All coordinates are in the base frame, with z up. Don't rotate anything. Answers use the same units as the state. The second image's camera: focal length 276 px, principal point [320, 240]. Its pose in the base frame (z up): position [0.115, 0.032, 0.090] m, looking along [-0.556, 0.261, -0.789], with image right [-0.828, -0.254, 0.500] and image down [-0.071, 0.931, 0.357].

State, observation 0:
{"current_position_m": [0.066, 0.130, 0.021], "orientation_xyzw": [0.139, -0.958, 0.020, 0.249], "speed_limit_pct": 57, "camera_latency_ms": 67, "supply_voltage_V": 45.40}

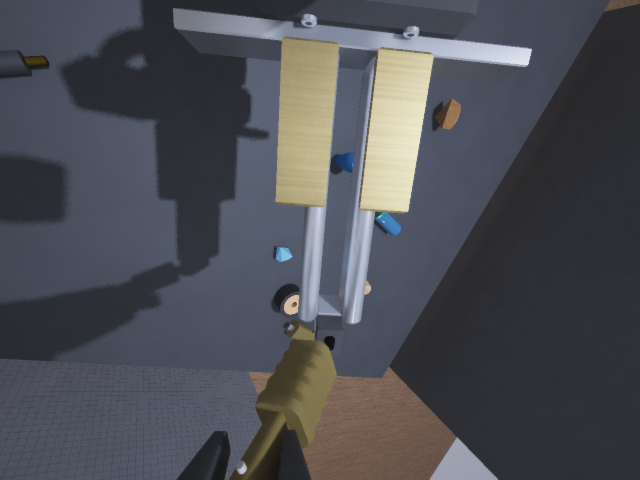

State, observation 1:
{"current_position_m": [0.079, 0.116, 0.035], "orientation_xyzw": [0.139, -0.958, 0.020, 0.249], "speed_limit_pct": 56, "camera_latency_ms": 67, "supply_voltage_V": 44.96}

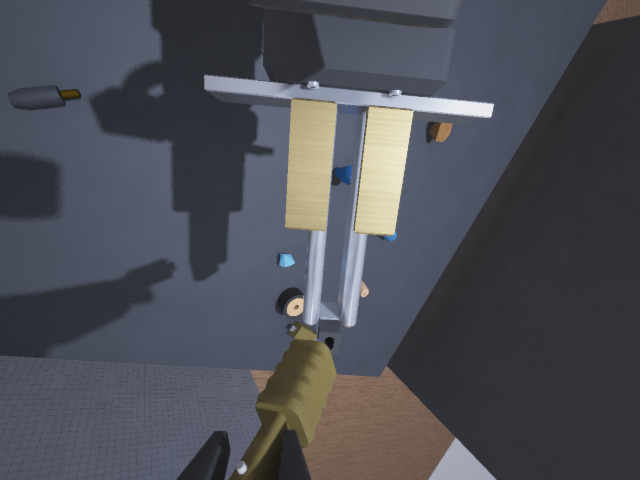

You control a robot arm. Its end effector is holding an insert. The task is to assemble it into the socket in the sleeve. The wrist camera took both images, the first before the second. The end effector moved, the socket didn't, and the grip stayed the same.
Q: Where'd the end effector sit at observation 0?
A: [0.066, 0.130, 0.021]
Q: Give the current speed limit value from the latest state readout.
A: 56%
